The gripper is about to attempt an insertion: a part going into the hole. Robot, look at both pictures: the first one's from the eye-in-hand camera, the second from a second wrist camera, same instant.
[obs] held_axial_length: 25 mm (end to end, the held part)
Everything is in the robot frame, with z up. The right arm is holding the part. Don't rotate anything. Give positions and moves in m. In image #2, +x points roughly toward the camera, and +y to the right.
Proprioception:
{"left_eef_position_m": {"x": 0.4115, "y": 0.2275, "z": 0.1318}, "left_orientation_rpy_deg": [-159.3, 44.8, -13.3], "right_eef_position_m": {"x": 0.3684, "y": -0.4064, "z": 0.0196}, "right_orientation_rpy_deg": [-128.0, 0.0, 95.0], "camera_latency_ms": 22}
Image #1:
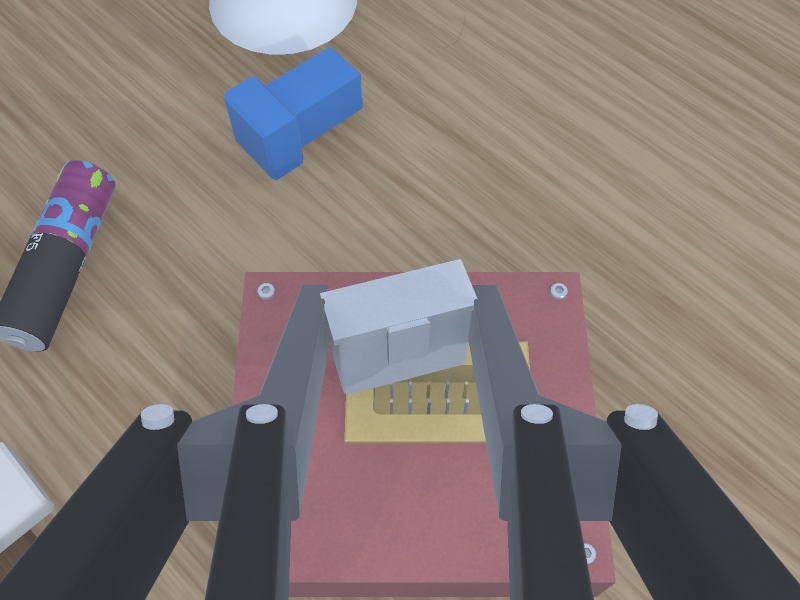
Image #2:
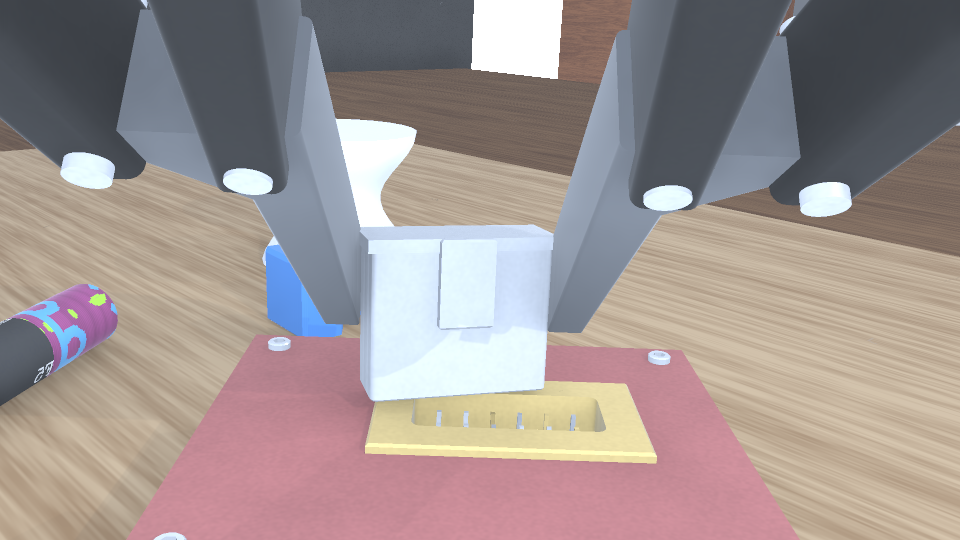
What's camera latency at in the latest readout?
22 ms
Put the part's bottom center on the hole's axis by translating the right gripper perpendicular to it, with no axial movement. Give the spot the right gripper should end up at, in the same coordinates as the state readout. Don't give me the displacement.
{"x": 0.3745, "y": -0.3971, "z": 0.0196}
